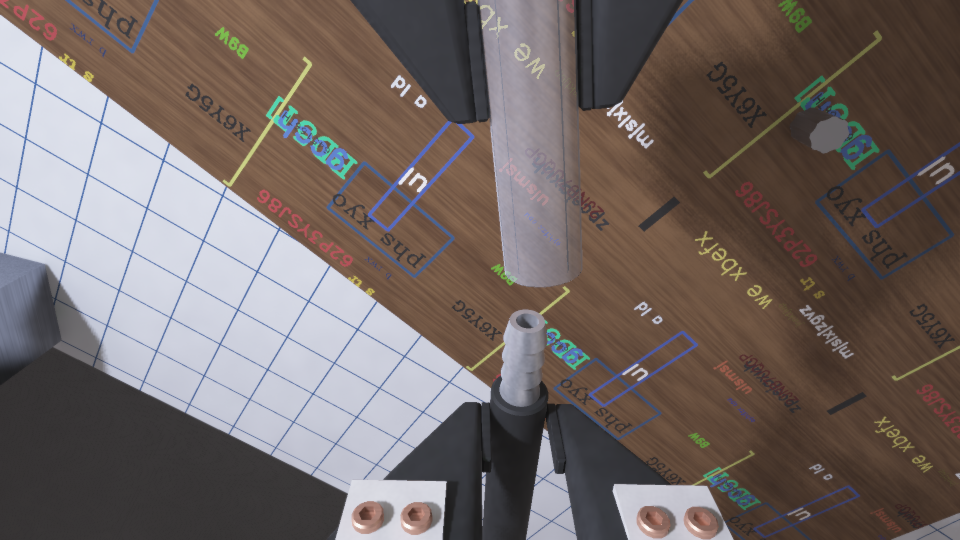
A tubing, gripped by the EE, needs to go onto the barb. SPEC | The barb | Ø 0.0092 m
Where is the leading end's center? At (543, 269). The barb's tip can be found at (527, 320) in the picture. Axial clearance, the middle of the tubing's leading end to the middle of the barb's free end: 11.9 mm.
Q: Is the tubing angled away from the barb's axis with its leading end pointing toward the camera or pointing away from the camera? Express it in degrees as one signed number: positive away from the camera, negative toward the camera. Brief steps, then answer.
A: If it were straight, the tubing would be seen about 56° from end-on
It's seen about 64° from end-on
Its tail end leans 64 - 56 = 8° away from the camera, so its leading end points toward the camera
So: -8

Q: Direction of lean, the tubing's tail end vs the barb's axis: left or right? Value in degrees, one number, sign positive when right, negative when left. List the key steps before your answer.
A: Leading end at (543, 269)
30 mm back along its center line: (533, 107)
If it were straight, that would be at (562, 113)
The difference has a component of 30.4 px left
At about 6.23 px/mm, that's 30.4 / 6.23 = 4.9 mm
Its tail end leans asin(4.9 / 30) = 9° that way, so its leading end points right
So: -9

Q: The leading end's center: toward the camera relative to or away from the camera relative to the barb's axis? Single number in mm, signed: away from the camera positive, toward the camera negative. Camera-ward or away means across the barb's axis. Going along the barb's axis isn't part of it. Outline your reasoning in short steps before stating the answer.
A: Leading end at (543, 269), barb at (527, 320)
Gap along the axis ≈ 11.9 mm
Pushed straight on, it lands at (537, 317)
Its miss has a component of 4.8 px away from the camera
Scale that way ≈ 3.16 px/mm
Offset = 4.8 / 3.16 = 1.5 mm
So: 1.5
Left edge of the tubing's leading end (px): (505, 270)
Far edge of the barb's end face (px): (528, 309)
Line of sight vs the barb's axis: 50 degrees
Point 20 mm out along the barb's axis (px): (536, 236)
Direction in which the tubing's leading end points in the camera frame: [0.11, 0.89, 0.44]
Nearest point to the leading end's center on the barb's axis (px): (532, 273)
